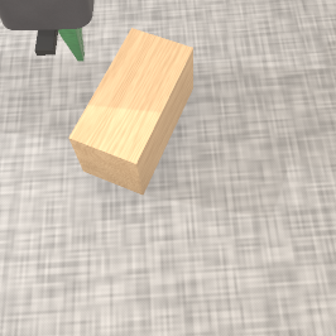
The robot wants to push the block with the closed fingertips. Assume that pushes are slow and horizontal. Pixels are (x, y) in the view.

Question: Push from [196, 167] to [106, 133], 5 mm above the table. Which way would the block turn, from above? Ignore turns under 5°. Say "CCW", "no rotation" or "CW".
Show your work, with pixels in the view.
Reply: In the view, it goes mostly left.
The center of mass is at [137, 110]. Projected to the push's height, it's at [140, 125].
The push's line passes below the center of mass.
Pushing left, below the center of mass, turns it clockwise.
Answer: CW
